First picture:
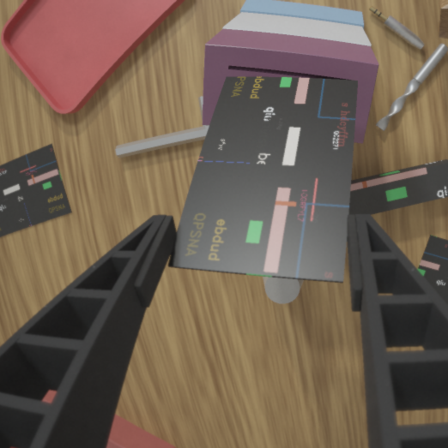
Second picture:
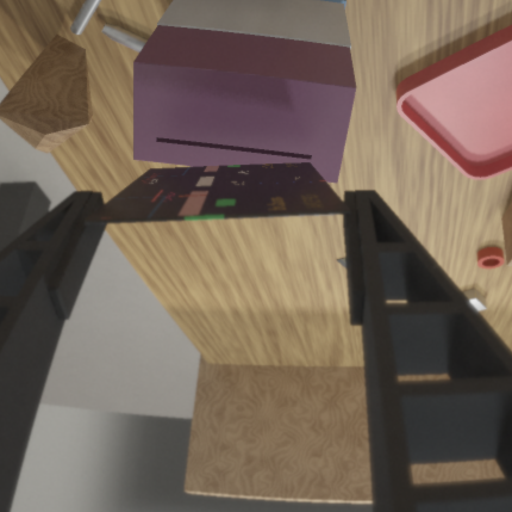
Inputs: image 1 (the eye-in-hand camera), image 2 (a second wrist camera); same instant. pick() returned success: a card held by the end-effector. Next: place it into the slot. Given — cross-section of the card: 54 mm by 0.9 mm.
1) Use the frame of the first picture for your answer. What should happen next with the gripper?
Swing the card's rear end 25° towards the camera, pivoting on its tip. Turn it 8° clockwise, as seen from its rear end. Move the card 0.0012 m away from the camera. Then slide it straight in.
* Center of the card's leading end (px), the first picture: (290, 77)
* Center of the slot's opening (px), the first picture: (291, 73)
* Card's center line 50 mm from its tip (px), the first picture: (270, 176)
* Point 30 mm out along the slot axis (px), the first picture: (286, 95)
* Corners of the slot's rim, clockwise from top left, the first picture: (229, 65), (354, 80), (354, 84), (229, 69)
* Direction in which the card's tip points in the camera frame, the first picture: [0.09, -0.87, 0.48]
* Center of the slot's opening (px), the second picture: (233, 148)
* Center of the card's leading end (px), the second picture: (229, 166)
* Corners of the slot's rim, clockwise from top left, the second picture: (157, 137), (310, 155), (309, 159), (157, 141)
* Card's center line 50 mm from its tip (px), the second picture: (223, 189)
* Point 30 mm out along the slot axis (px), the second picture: (223, 197)
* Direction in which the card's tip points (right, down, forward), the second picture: [-0.09, -0.19, 0.98]
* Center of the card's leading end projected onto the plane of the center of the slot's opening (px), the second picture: (232, 151)
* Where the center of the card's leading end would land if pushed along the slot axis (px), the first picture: (292, 71)
